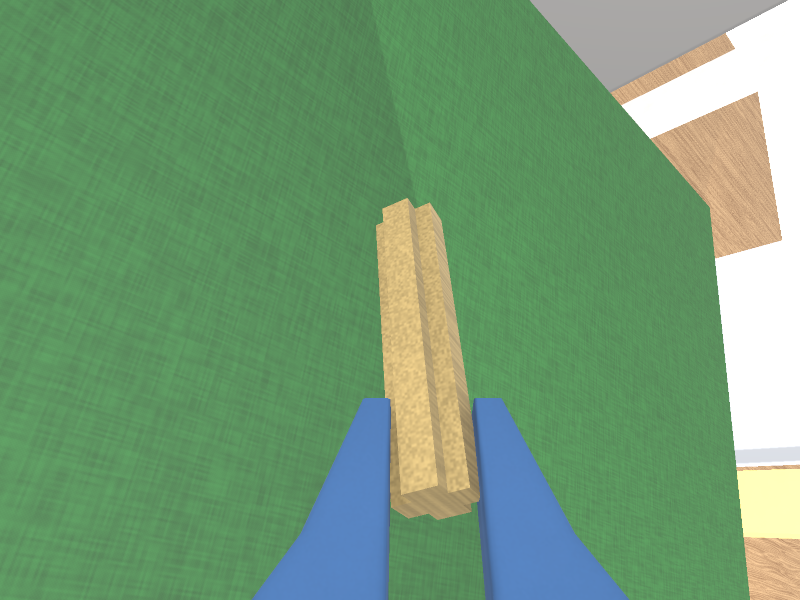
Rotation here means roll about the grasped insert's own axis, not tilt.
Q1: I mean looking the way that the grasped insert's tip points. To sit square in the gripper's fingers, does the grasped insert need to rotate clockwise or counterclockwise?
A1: clockwise
